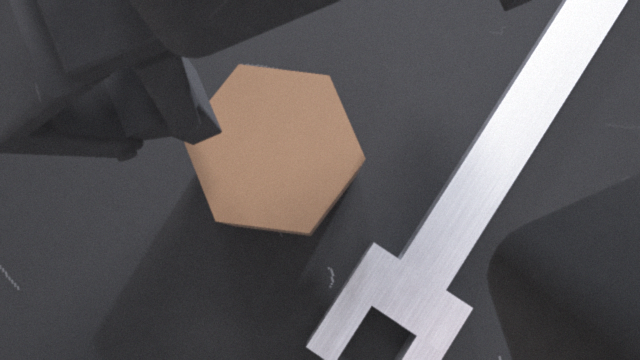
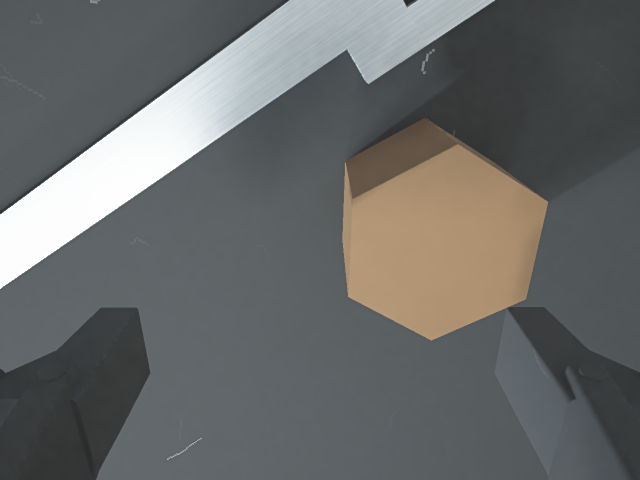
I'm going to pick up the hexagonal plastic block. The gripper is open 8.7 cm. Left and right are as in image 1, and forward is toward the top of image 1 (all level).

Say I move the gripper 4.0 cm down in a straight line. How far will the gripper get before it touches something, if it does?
About 1.9 cm
